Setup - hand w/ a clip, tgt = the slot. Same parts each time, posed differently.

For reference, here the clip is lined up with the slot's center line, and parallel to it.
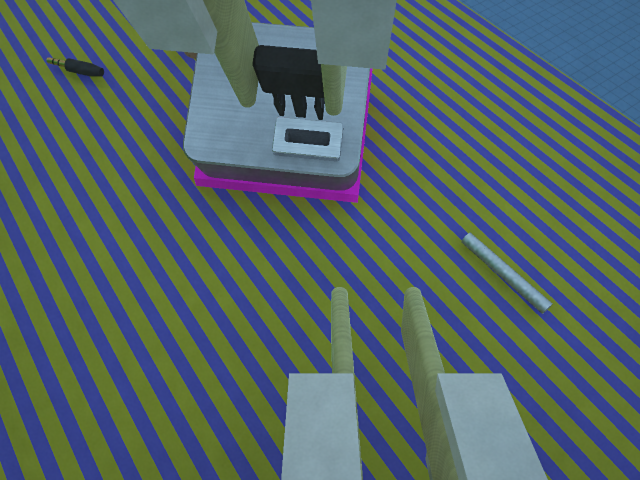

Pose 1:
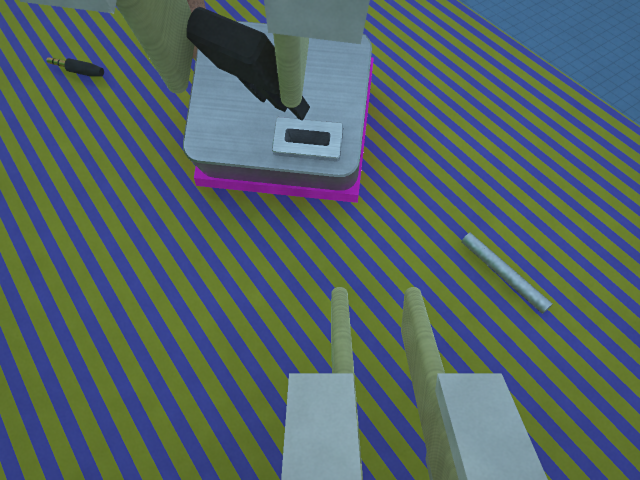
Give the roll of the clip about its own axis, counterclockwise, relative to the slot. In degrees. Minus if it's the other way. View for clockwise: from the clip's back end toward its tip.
-23.2
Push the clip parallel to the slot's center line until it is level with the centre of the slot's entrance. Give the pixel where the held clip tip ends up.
(301, 161)

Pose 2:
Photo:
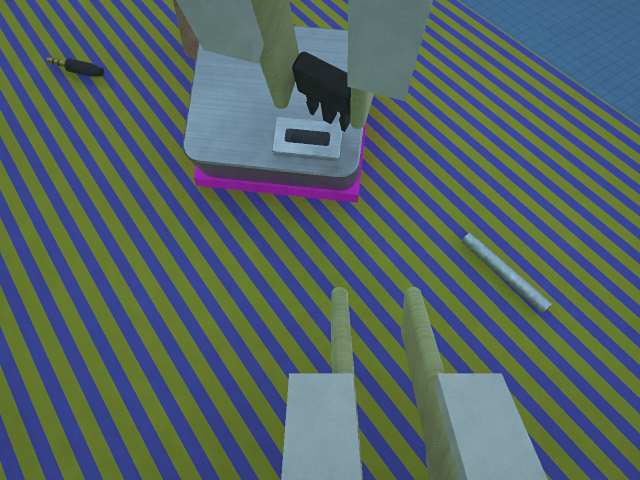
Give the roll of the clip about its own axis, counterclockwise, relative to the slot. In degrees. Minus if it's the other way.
-22.7
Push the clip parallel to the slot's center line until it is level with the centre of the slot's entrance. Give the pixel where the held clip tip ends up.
(330, 127)

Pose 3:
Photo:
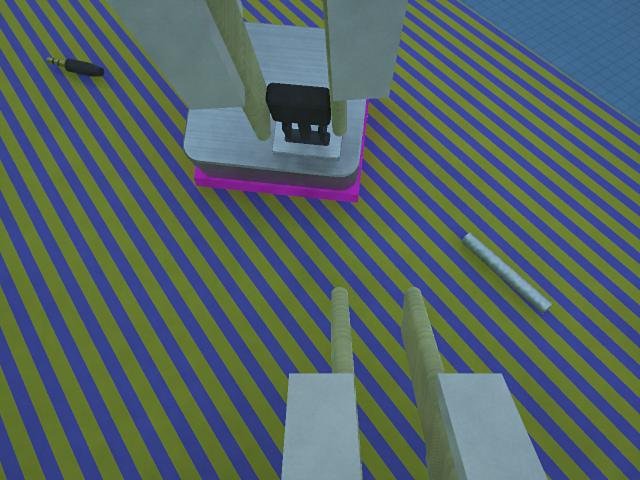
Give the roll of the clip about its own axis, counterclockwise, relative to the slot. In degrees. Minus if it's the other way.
0.0
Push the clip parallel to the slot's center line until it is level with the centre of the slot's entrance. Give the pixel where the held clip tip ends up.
(307, 137)

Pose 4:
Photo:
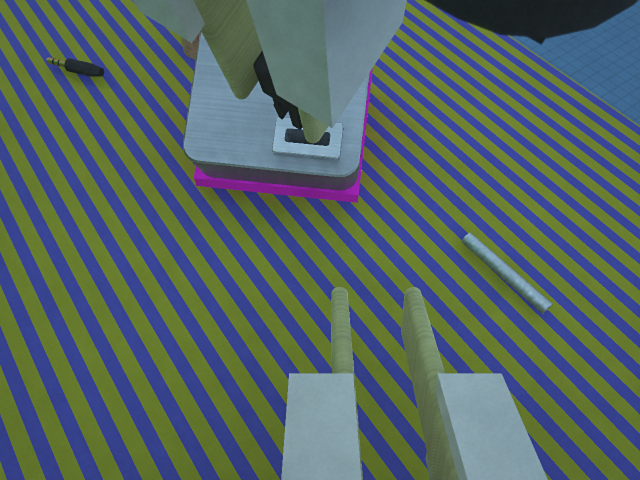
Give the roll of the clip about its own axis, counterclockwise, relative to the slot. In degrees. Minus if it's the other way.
-26.2
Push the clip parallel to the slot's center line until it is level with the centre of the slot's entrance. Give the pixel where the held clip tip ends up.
(305, 145)
